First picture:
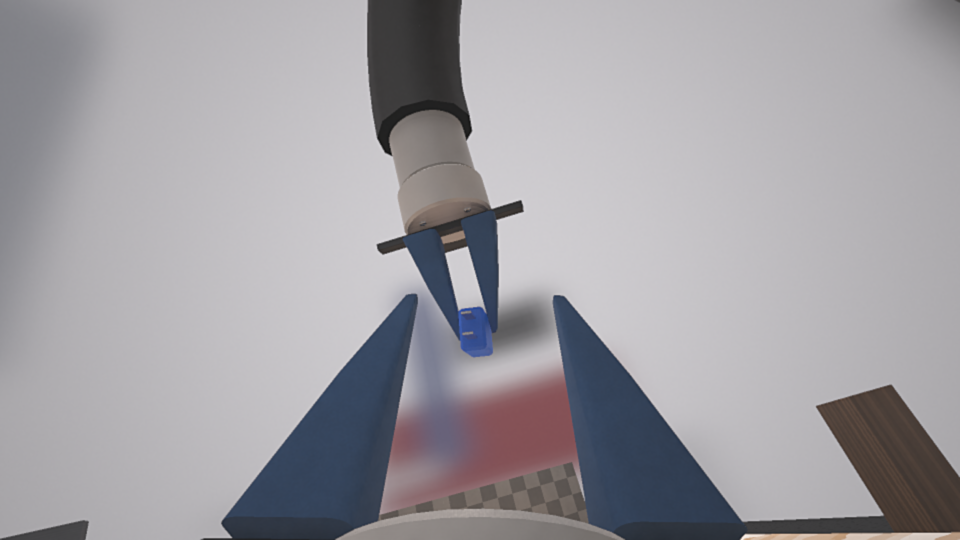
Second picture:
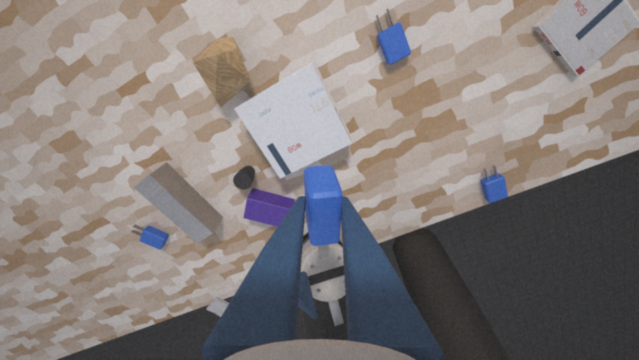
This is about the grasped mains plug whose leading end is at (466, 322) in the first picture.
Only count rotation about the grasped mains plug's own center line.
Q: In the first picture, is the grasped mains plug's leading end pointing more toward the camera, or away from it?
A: Toward
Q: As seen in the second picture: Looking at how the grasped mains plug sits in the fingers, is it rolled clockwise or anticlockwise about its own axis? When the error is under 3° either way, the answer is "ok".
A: Anticlockwise
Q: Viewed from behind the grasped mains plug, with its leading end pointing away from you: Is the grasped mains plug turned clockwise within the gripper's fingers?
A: No
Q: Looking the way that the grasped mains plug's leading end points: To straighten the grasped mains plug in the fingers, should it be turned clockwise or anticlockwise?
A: Clockwise
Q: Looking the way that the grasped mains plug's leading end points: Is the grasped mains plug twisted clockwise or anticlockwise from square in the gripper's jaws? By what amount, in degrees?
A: 10° anticlockwise
